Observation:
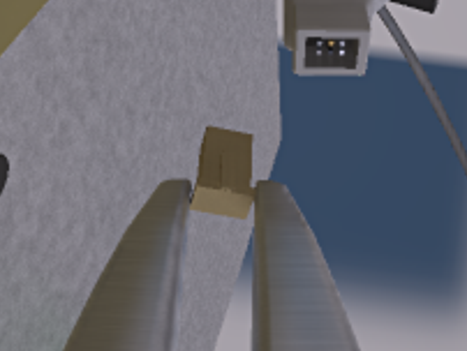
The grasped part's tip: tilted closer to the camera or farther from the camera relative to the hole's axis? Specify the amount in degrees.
0°
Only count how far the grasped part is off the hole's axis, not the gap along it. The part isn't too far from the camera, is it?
Yes, it is.
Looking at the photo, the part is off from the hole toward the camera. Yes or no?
No
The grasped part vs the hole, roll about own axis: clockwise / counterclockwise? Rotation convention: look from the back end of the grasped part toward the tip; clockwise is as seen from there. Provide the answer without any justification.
Clockwise
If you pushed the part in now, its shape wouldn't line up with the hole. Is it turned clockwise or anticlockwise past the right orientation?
It's turned clockwise past it.
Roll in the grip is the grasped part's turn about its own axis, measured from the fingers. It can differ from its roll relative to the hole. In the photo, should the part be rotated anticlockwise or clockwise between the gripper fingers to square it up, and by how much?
It should be rotated 15° anticlockwise between the fingers.
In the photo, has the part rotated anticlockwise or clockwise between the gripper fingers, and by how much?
It has rotated 15° clockwise between the fingers.
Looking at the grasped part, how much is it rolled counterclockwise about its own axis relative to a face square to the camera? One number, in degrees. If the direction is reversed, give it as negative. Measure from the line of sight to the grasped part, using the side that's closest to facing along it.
-10
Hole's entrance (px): [331, 53]
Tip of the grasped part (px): [226, 140]
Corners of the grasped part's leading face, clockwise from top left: [207, 124], [252, 133], [244, 155], [200, 146]
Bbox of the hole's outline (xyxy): [303, 37, 360, 68]
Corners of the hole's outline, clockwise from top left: [305, 37], [360, 38], [355, 68], [303, 67]
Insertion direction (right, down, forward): [0.01, -0.68, 0.73]
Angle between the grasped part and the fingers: 2°
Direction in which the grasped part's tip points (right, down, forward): [0.01, -0.68, 0.73]
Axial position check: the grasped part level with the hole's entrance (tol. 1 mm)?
Yes
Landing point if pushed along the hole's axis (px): [226, 139]
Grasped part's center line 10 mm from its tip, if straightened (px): [223, 179]
